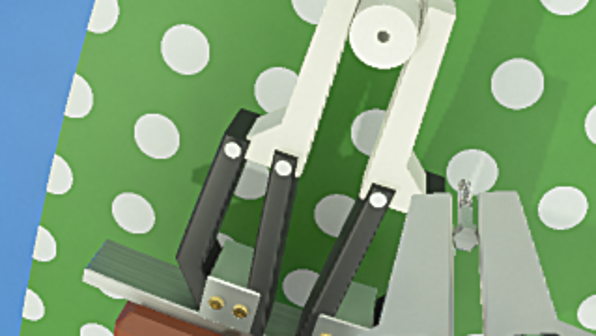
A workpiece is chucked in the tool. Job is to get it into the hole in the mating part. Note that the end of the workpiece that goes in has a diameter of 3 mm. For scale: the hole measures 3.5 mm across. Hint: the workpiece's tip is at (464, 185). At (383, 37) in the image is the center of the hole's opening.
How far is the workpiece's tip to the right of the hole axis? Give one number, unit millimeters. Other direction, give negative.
22.6
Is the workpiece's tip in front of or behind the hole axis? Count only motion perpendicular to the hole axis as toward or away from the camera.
behind
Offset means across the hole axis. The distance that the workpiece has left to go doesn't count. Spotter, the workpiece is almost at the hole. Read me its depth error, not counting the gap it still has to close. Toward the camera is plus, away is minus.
-15.8 mm
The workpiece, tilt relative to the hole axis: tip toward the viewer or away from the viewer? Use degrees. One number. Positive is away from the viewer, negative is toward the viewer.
11
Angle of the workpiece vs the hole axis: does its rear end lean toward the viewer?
yes
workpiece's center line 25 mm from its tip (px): (465, 235)
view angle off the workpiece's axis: 22 deg
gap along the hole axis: 40.8 mm
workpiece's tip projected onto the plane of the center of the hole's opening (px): (463, 101)
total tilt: 11 deg
